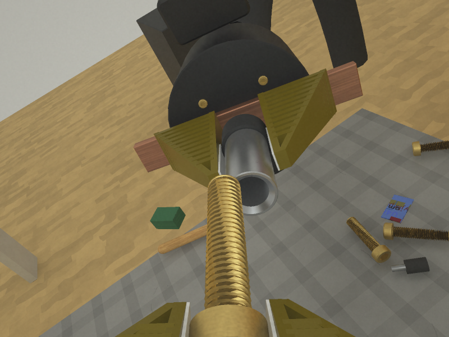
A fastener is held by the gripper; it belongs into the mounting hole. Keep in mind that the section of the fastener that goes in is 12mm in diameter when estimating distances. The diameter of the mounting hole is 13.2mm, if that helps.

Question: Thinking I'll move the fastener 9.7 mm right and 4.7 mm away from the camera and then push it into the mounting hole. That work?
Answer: No. Swing the fastener's tail end 7° toward the camera, pivoting on its tip. Then make that move, and guide it straight in.

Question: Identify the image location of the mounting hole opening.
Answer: (251, 195)

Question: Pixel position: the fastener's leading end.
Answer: (224, 186)

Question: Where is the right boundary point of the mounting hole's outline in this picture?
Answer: (269, 194)

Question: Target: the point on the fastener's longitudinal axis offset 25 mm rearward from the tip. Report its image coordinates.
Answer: (225, 239)

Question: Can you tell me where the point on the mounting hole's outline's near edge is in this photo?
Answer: (251, 179)

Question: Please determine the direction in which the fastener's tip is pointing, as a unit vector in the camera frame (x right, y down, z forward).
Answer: [-0.02, -0.59, 0.81]

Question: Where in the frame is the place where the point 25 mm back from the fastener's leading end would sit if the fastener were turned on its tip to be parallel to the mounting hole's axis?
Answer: (223, 232)

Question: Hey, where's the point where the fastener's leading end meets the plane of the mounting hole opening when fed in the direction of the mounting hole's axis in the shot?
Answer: (224, 185)
